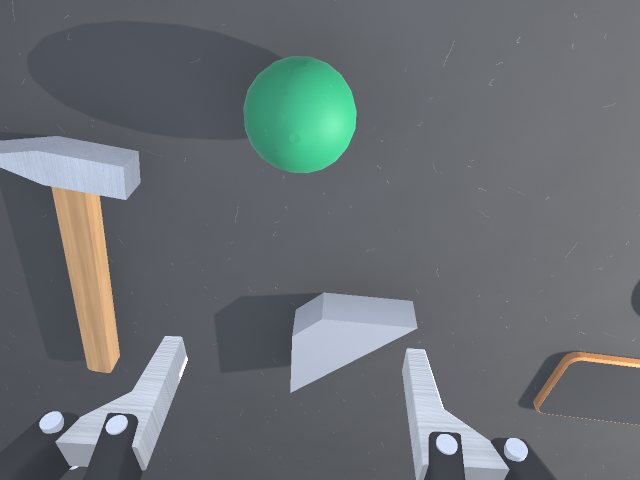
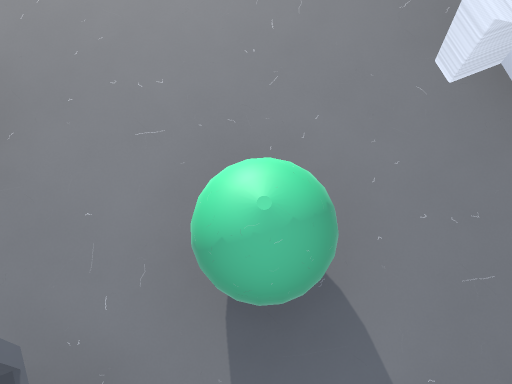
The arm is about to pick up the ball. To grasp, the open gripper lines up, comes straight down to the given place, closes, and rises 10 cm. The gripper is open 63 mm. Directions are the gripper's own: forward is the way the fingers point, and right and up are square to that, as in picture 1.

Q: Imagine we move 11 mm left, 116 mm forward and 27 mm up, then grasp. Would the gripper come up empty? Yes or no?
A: No

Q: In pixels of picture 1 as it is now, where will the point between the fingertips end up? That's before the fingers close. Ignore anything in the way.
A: [295, 120]

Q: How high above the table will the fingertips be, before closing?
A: 32 mm
